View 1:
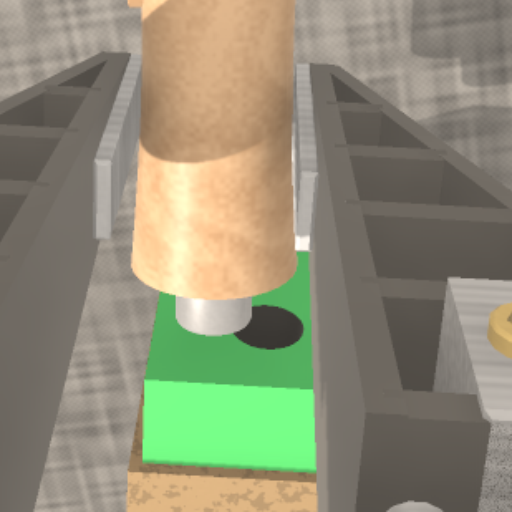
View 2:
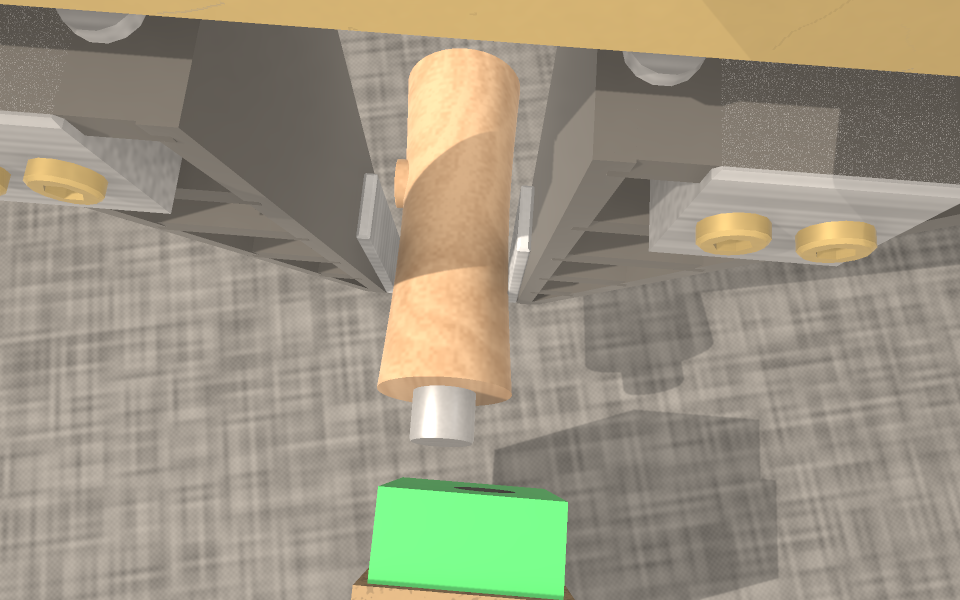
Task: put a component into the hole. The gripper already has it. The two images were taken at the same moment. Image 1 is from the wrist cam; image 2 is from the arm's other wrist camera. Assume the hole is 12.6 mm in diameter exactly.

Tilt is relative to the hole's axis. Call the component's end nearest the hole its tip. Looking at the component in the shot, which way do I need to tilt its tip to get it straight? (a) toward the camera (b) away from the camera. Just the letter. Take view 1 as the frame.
b

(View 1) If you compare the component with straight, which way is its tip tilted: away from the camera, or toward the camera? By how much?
Toward the camera, 7 degrees

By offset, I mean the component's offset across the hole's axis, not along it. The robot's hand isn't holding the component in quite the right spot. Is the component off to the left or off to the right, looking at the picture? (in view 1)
It's off to the left.

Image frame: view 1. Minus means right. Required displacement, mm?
-9 mm

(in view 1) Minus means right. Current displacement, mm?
9 mm

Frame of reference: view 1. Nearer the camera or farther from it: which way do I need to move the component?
Farther from it.

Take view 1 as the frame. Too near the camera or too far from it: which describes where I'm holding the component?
Too near the camera.

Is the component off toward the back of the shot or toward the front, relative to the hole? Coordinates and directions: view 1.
Toward the front

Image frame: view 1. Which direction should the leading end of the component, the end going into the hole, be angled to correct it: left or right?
left
